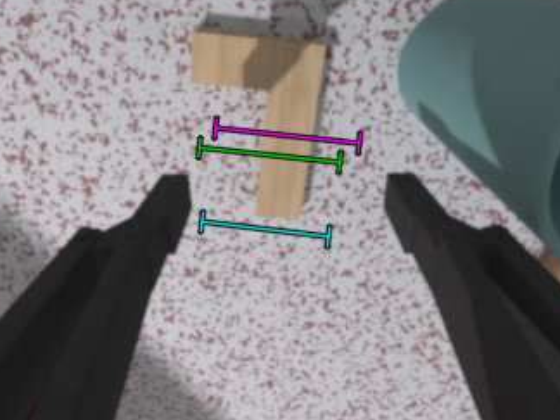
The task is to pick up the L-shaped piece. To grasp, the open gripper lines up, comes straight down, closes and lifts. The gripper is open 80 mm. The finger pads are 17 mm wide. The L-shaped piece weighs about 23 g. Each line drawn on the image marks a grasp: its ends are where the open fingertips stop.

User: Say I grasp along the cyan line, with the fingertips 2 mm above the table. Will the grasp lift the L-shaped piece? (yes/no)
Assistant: no
